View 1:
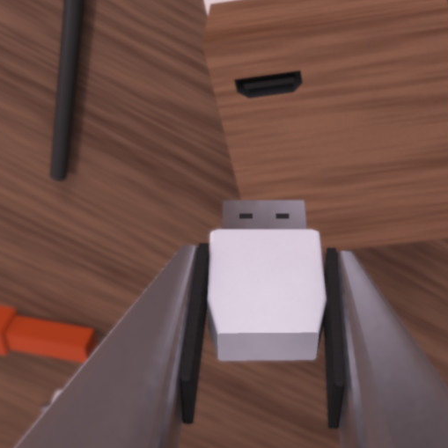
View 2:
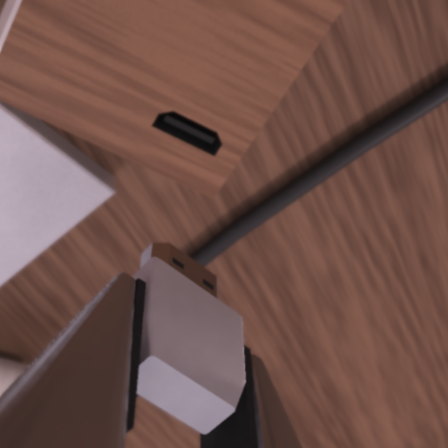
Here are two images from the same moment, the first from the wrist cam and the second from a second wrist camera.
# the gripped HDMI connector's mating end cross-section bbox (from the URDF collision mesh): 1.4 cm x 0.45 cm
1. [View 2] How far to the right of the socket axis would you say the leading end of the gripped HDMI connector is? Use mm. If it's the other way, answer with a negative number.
0

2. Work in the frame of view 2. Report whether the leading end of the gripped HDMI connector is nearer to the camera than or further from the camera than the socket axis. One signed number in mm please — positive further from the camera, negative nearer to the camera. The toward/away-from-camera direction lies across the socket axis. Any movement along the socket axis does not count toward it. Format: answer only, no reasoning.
0

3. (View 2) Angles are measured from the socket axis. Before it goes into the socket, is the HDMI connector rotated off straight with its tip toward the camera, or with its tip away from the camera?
It's rotated with its tip away from the camera.

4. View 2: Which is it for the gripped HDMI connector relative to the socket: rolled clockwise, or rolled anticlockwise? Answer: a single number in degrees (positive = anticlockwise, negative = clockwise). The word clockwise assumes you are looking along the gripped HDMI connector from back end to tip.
-12
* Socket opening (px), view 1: [269, 85]
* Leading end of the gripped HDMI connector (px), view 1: [263, 208]
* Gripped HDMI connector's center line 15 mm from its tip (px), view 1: [265, 272]
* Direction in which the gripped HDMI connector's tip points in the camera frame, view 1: [-0.04, -0.66, 0.75]
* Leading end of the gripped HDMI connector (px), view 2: [184, 267]
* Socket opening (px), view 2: [189, 131]
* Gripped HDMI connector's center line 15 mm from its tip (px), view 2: [182, 325]
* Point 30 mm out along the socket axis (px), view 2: [187, 217]
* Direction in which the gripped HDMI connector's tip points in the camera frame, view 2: [0.01, -0.56, 0.83]
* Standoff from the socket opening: 44 mm
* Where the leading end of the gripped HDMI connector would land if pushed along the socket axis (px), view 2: [188, 132]
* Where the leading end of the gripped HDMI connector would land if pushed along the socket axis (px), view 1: [269, 84]

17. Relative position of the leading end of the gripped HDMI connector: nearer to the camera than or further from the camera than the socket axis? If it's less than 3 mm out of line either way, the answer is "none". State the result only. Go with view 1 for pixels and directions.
none
